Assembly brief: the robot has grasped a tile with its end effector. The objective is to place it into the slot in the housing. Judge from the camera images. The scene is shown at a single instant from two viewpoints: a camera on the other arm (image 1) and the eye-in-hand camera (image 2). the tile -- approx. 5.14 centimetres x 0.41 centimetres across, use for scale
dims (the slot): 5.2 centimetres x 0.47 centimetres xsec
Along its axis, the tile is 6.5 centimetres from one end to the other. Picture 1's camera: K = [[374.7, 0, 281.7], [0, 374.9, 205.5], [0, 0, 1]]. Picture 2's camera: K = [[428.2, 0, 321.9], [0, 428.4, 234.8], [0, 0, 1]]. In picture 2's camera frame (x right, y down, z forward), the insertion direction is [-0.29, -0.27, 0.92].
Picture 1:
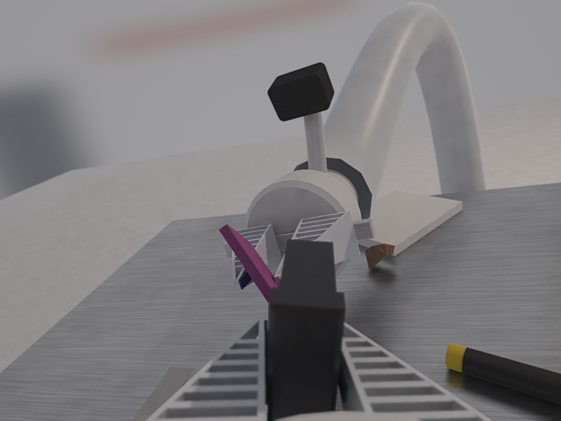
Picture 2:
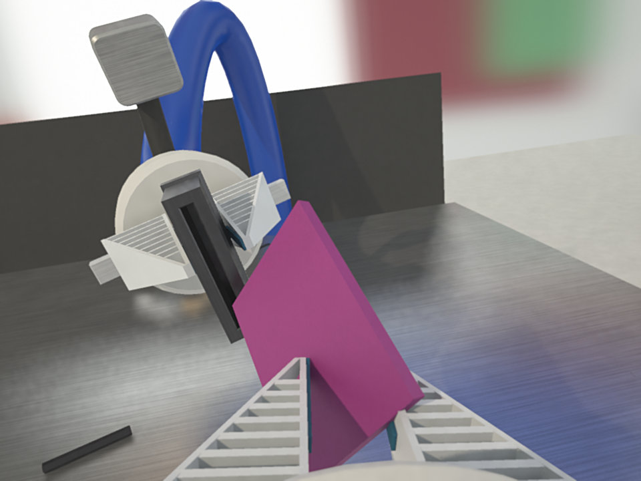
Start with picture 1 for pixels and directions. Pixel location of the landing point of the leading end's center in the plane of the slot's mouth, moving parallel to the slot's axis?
[251, 309]

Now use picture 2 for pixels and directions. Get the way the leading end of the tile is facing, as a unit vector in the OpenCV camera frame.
[-0.42, -0.71, 0.57]

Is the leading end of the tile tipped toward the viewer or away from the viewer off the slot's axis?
toward

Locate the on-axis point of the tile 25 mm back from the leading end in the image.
[295, 318]

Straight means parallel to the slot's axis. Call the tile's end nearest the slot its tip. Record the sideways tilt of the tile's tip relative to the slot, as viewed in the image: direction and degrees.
Left, 3°

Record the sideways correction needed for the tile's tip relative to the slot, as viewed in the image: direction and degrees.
Right, 3°

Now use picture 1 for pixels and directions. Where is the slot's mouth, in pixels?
[305, 321]

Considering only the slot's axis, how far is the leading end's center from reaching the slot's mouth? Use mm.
17.7 mm

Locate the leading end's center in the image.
[259, 280]

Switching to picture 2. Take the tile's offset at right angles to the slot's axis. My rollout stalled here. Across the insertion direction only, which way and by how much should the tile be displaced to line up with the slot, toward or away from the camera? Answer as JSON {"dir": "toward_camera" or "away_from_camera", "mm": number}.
{"dir": "away_from_camera", "mm": 4.9}

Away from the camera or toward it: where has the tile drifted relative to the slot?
Toward it

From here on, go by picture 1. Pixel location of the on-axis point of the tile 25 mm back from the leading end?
[266, 281]

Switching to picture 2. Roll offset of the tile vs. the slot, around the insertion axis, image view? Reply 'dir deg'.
cw 39

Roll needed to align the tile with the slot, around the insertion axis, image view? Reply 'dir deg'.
ccw 39

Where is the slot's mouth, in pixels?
[216, 270]

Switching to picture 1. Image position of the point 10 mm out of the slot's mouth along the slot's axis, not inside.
[306, 303]

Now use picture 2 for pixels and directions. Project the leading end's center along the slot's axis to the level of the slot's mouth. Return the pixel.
[259, 242]

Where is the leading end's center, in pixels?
[267, 257]

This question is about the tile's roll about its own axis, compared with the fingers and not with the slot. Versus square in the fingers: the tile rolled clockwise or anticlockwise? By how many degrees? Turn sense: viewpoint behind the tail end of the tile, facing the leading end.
clockwise, 31°

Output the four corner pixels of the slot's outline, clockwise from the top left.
[179, 208], [192, 203], [248, 324], [237, 329]

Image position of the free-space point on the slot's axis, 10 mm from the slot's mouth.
[218, 279]
